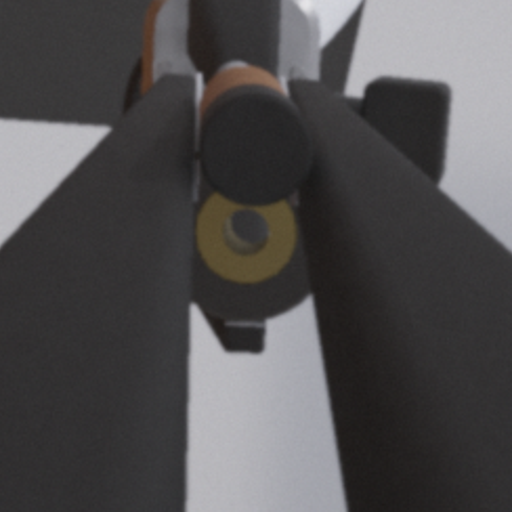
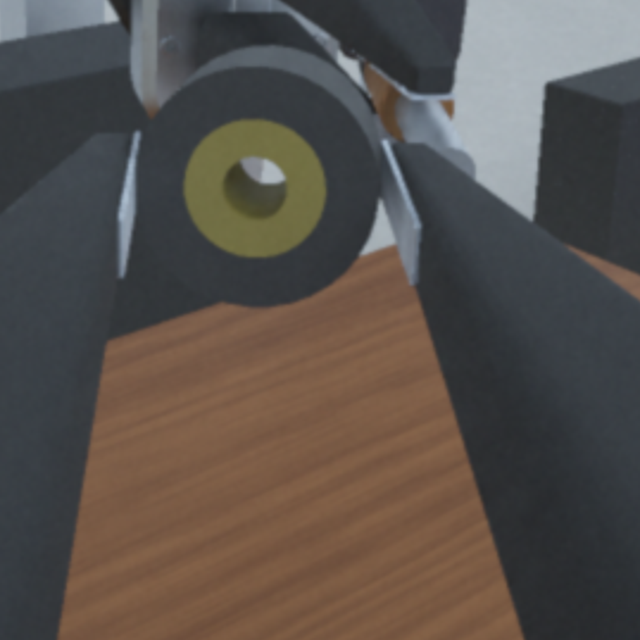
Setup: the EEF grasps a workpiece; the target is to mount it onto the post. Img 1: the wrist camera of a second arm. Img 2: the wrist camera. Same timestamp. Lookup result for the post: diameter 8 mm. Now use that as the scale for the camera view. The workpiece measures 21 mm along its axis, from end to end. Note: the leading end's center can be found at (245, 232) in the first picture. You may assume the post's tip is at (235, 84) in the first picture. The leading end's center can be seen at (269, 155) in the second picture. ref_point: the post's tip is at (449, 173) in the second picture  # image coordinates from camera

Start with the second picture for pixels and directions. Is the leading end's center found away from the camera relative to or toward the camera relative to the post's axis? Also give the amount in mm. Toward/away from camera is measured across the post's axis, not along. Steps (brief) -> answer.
Leading end at (269, 155), post at (449, 173)
Gap along the axis ≈ 3.6 mm
Pushed straight on, it lands at (268, 147)
Its miss has a component of 78.7 px toward the camera
Scale that way ≈ 6.25 px/mm
Offset = 78.7 / 6.25 = 12.6 mm
Answer: Toward, 12.6 mm

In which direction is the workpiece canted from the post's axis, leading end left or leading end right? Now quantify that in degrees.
Right, 5°

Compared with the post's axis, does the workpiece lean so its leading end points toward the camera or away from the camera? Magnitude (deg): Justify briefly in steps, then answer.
Leading end at (269, 155)
20 mm back along its center line: (254, 187)
If it were straight, that would be at (275, 204)
The difference has a component of 21.2 px toward the camera
At about 7.1 px/mm, that's 21.2 / 7.1 = 3.0 mm
Its tail end leans asin(3.0 / 20) = 9° that way, so its leading end points away from the camera
Answer: Away, 9°

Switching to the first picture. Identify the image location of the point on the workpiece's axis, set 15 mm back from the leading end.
(250, 224)

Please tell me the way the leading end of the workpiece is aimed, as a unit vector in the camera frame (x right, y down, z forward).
[-0.08, -0.06, -0.99]

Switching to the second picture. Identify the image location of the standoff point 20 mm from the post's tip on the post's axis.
(475, 223)

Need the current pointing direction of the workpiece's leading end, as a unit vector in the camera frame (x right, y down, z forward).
[0.14, -0.19, 0.97]

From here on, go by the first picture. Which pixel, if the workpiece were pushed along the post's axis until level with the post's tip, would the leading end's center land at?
(246, 237)

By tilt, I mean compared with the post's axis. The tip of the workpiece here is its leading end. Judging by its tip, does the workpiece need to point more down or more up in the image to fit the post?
down

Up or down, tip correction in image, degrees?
Down 8°

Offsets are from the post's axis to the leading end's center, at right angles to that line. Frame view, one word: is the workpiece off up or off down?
down
